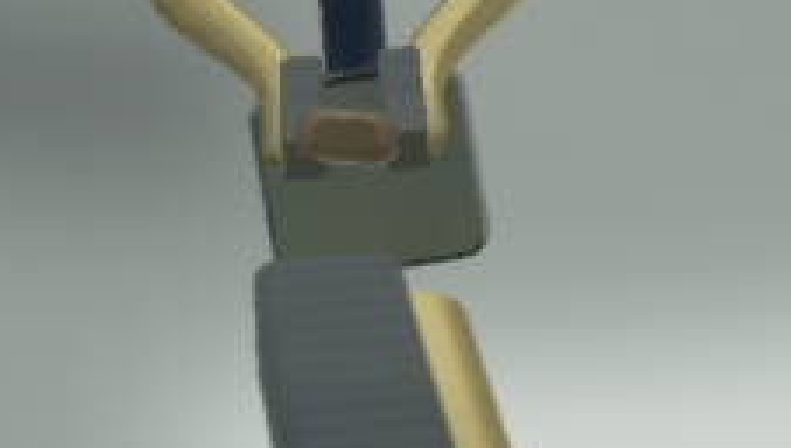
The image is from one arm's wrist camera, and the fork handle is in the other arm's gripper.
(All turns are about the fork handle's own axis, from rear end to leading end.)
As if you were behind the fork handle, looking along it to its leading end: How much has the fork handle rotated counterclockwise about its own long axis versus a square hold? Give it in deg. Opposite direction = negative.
+9
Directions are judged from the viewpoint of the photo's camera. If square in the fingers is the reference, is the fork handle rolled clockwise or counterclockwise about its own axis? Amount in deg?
clockwise, 9°
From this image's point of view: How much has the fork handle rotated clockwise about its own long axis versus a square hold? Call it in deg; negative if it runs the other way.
+9
